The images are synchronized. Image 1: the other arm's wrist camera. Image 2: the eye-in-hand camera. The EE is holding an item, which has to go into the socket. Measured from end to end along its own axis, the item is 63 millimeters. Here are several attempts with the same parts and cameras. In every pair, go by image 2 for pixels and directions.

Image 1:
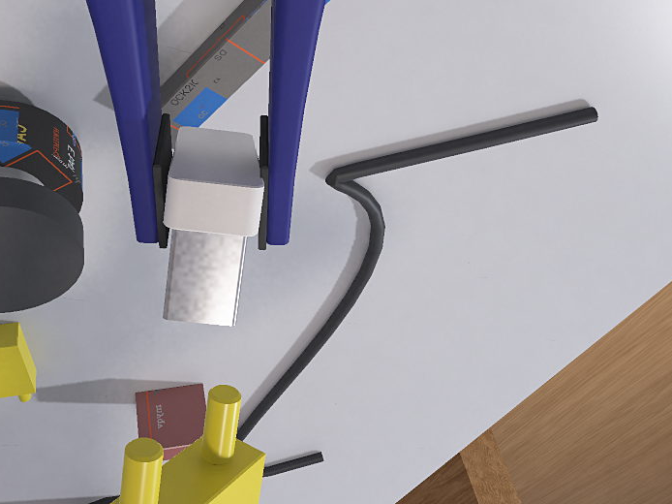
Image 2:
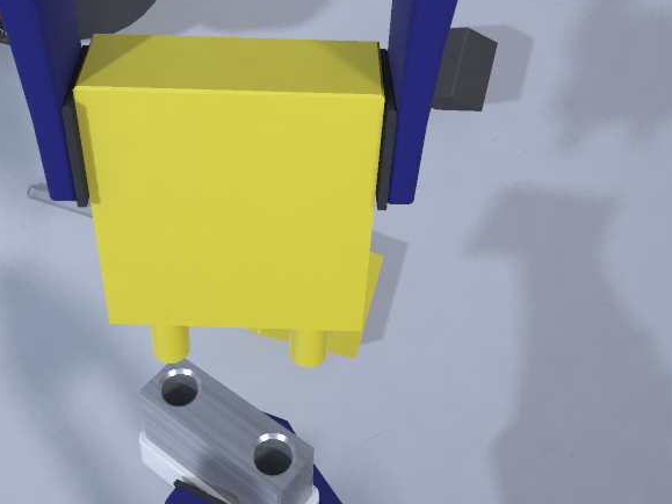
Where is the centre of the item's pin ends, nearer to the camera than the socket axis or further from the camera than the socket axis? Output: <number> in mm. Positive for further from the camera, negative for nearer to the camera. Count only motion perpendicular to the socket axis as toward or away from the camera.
-3.5
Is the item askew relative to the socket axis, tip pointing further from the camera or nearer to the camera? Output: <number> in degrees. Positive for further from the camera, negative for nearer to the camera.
0
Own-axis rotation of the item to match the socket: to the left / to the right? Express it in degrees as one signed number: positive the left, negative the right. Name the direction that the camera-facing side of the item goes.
36
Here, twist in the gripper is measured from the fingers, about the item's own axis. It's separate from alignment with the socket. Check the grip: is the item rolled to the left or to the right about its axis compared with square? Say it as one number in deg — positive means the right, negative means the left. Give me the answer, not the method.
-2
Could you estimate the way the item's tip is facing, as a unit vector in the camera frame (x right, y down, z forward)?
[-0.02, 0.80, 0.59]
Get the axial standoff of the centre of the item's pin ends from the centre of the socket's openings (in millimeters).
25.8

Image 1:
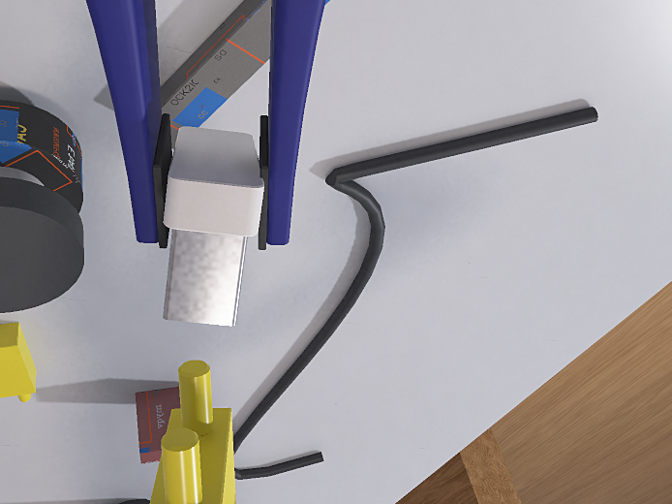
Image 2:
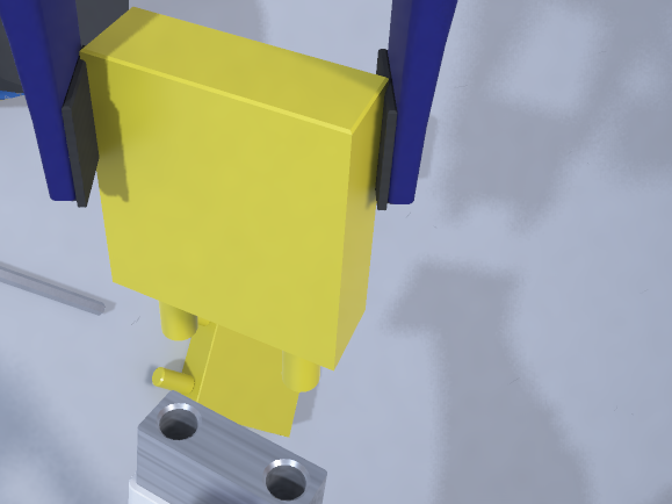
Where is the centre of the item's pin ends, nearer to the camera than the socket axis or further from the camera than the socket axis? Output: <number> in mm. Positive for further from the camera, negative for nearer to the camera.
0.1
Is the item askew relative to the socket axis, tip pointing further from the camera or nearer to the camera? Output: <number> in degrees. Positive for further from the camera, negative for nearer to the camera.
8
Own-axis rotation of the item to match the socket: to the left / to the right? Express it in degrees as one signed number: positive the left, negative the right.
4
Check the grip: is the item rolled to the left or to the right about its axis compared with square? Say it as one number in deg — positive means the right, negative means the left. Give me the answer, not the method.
-26
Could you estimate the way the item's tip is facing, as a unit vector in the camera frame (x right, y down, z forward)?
[-0.02, 0.81, 0.59]
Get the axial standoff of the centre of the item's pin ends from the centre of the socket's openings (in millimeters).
25.1

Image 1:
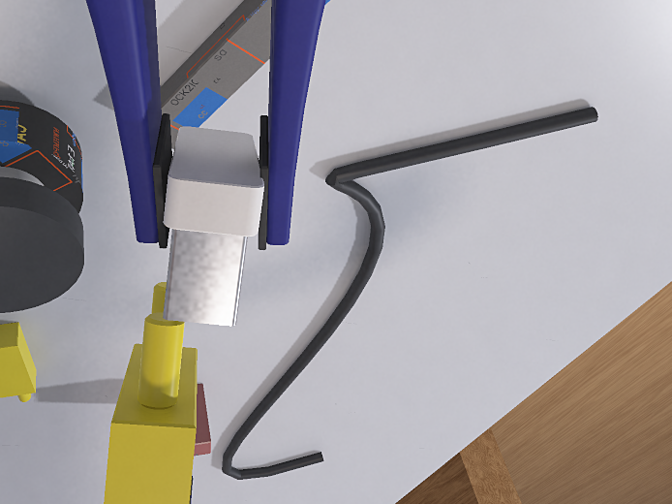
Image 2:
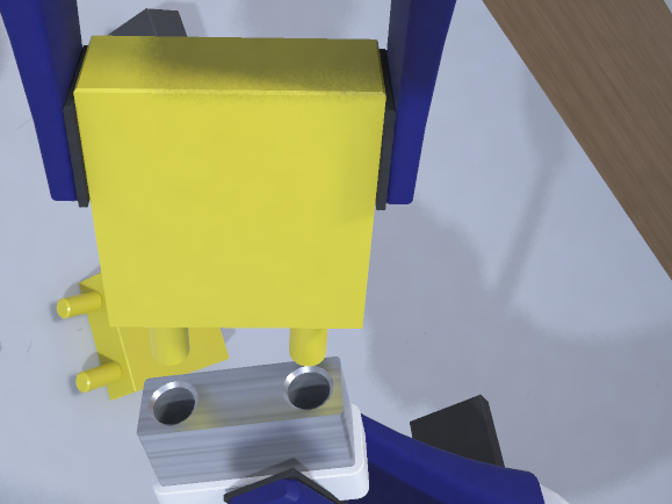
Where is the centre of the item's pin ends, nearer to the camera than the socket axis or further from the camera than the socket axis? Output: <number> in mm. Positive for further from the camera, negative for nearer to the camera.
5.2
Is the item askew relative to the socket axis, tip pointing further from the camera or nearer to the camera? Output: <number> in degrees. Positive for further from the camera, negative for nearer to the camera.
4
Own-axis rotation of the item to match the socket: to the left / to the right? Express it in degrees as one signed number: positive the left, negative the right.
0
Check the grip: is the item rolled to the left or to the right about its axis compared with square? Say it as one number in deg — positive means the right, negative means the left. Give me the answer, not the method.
0
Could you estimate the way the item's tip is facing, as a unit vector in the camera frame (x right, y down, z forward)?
[-0.02, 0.81, 0.59]
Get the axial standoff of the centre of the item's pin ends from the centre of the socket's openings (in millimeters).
4.6

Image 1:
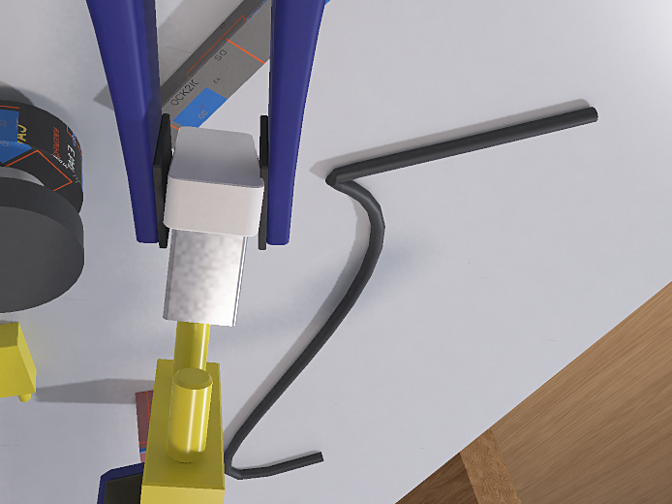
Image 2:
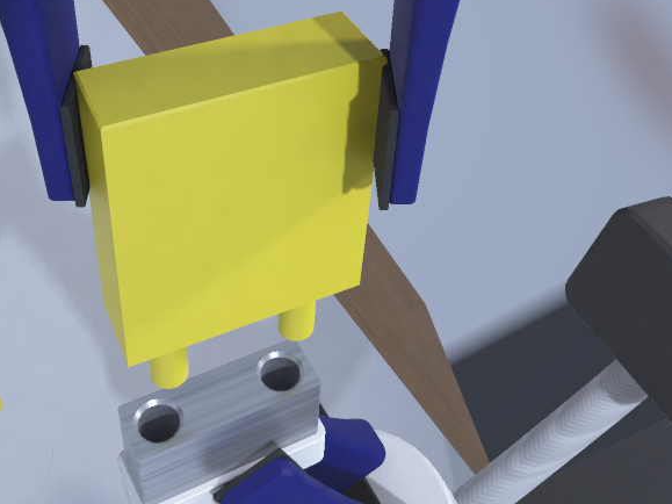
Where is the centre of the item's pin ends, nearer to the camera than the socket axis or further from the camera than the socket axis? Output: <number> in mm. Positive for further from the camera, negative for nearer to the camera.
1.1
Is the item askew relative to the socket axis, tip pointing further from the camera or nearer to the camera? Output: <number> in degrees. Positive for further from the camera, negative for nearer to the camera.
1
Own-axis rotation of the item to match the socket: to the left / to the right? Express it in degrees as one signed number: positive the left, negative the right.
-1
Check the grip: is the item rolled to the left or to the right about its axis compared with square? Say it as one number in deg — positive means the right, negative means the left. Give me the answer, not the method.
25
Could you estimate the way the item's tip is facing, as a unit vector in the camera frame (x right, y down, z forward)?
[-0.04, 0.80, 0.60]
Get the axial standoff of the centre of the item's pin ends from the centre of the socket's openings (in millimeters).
11.4
